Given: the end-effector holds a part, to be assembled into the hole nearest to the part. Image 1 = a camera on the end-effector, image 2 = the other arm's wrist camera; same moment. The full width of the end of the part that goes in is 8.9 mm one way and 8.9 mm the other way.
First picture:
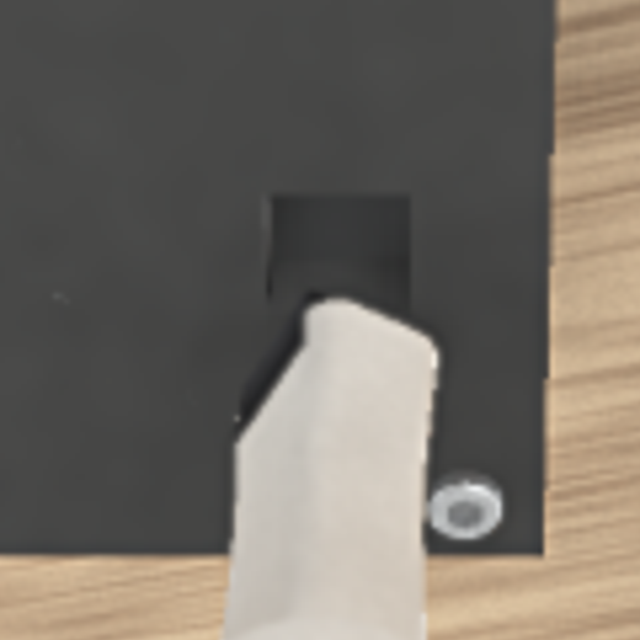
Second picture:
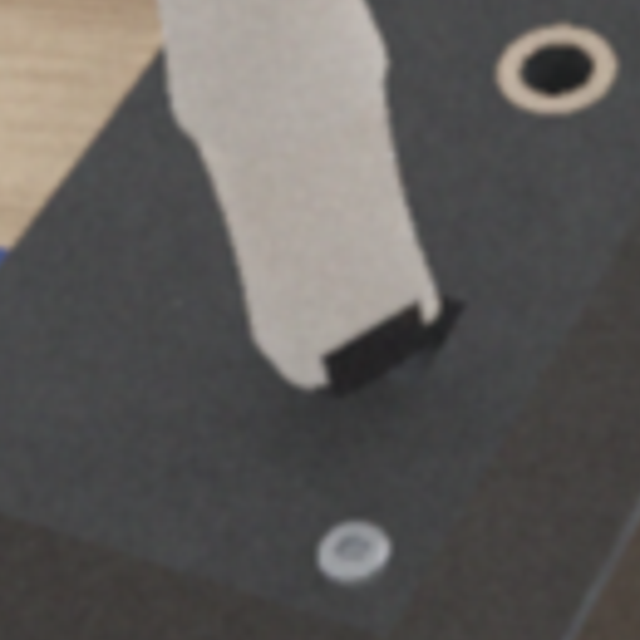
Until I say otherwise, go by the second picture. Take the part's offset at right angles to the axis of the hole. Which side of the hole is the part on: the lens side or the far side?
the lens side

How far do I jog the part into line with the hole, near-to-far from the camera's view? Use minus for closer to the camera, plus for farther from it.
+4 mm

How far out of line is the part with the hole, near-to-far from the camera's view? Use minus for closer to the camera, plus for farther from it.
-4 mm

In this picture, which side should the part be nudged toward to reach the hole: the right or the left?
It should be nudged toward the right.

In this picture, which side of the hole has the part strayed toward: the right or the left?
It has strayed toward the left.

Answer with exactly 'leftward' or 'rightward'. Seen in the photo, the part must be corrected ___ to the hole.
rightward

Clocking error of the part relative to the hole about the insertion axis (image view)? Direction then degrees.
CW 29.8 deg

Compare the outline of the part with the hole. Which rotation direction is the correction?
Counterclockwise
